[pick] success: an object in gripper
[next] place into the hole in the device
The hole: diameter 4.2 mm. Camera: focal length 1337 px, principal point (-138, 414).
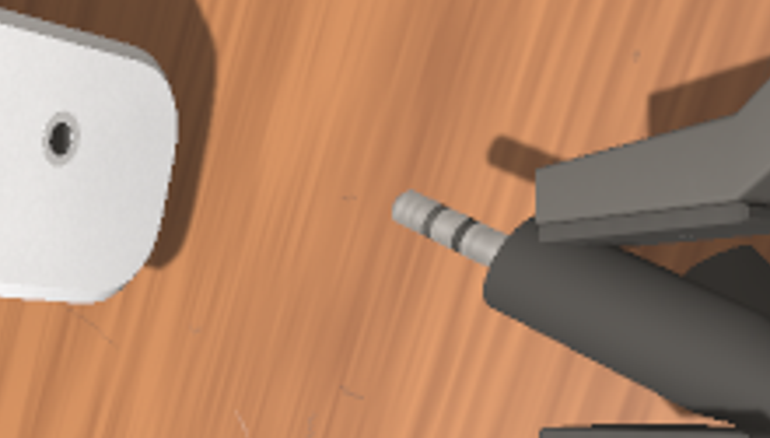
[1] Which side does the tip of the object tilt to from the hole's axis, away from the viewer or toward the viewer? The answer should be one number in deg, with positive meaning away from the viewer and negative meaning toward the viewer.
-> 3

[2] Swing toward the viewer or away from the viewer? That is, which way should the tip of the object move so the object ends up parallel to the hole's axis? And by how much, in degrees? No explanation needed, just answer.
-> Toward, 3 degrees

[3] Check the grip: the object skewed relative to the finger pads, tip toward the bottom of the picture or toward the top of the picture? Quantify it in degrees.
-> Up, 30 degrees

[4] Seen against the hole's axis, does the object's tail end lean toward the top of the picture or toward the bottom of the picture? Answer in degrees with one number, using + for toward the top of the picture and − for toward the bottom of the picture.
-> -16

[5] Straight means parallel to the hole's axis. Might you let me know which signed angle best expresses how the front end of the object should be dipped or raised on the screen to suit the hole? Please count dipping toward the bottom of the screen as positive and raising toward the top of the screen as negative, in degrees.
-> +16°

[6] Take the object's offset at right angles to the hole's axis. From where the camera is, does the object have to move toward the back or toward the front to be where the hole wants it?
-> front

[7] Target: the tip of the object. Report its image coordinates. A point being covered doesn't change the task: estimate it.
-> (400, 203)

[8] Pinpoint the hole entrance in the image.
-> (60, 139)

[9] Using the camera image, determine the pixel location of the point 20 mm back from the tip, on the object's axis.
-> (575, 288)

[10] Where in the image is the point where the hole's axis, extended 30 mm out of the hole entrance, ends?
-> (267, 165)

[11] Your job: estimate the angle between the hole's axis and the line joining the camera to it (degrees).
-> 48 degrees

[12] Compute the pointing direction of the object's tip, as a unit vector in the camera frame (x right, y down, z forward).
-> [-0.54, -0.50, 0.68]

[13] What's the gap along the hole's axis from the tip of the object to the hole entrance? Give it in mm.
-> 43.3 mm

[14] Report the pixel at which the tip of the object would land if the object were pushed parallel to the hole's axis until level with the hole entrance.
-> (83, 159)

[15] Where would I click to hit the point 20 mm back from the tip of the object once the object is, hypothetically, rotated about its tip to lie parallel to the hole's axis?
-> (602, 232)

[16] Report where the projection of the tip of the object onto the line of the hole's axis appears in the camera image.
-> (380, 179)
